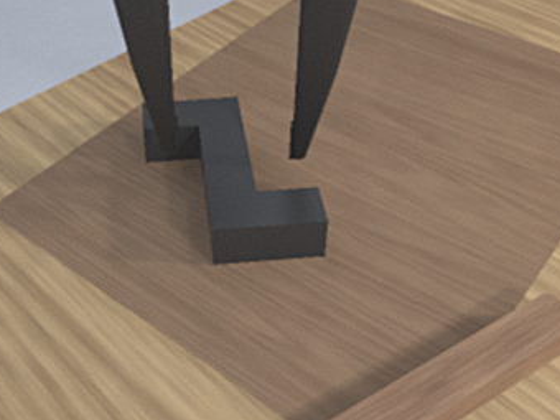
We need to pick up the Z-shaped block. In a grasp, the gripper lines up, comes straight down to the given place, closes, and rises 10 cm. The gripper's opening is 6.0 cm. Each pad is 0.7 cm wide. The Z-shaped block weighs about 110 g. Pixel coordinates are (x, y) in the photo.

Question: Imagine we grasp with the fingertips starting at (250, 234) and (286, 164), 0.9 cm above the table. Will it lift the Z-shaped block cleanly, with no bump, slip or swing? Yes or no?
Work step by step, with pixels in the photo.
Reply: Way in: a finger hits the Z-shaped block at (244, 211).
Answer: No
